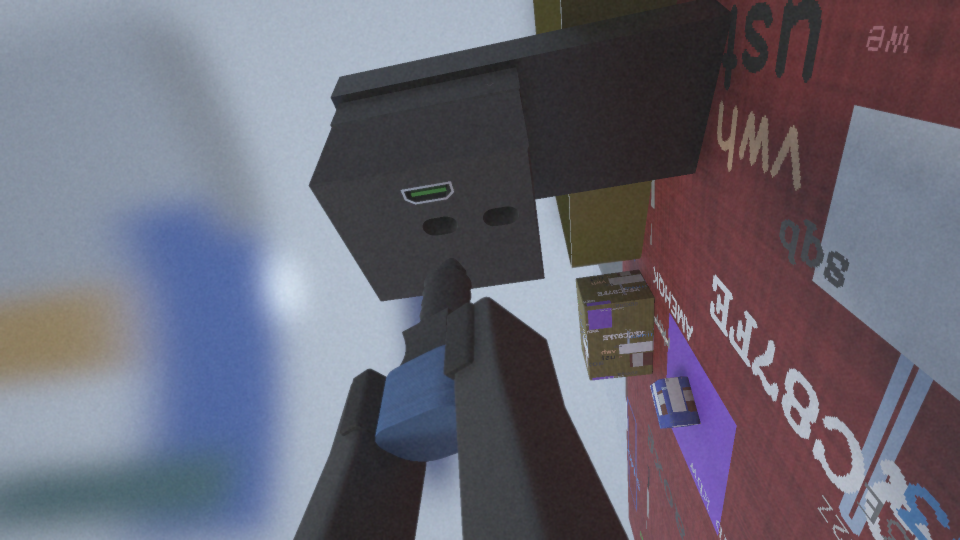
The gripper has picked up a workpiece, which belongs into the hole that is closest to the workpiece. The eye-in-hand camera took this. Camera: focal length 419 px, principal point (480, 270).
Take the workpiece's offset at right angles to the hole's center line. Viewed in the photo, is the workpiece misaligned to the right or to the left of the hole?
Right
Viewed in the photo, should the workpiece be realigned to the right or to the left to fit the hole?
Left
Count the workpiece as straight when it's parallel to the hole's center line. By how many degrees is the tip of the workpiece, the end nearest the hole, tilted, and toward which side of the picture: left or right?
2° to the right
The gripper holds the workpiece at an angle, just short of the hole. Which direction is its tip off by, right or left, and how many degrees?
Right, 2 degrees
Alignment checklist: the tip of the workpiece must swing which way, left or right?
left
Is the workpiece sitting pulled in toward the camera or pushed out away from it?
Pushed out away from the camera, 1 mm.
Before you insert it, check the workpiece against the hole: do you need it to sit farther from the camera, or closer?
Closer
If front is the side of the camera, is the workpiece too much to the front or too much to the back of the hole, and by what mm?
Too much to the back, 1 mm.
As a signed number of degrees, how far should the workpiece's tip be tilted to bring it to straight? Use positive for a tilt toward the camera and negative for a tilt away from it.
+6°
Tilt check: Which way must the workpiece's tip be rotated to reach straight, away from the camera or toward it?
The tip must be rotated 6° toward the camera.
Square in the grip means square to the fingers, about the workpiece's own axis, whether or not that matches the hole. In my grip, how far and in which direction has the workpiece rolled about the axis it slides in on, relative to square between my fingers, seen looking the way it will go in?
6° clockwise
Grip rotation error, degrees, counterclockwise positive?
-6°
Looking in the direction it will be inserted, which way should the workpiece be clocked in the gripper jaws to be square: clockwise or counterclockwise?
Counterclockwise
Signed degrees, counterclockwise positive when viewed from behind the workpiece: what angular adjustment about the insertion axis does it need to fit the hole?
-26
